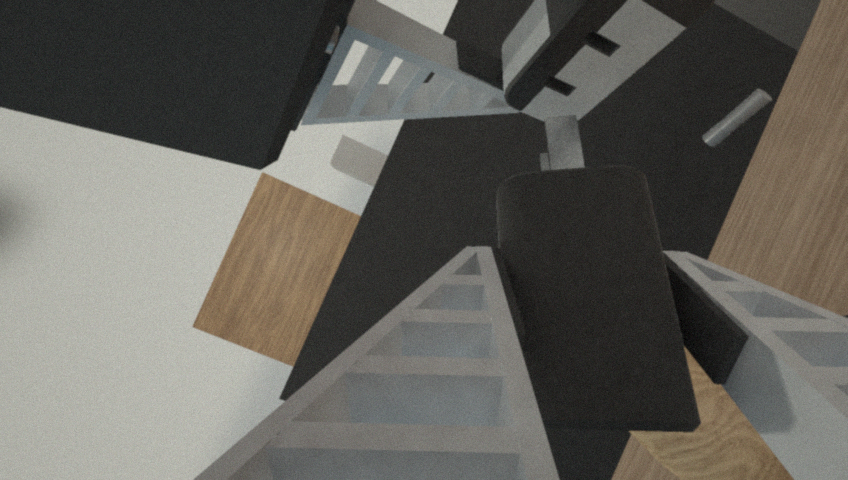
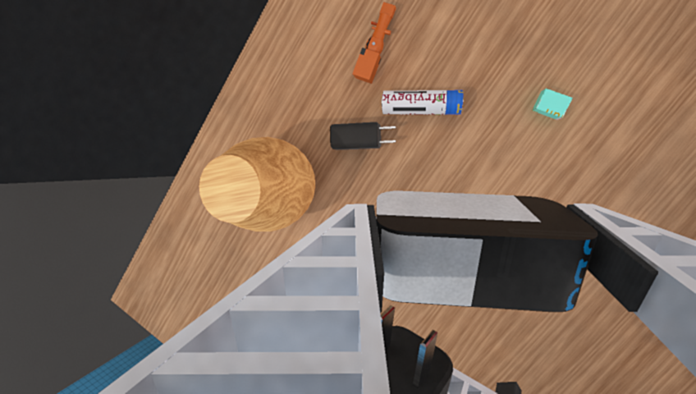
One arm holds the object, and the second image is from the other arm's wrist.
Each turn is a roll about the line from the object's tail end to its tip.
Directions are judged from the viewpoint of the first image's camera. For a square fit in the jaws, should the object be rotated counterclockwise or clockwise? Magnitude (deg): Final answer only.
10.4° clockwise
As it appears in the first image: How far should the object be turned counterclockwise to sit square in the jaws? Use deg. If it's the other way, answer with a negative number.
-10.4
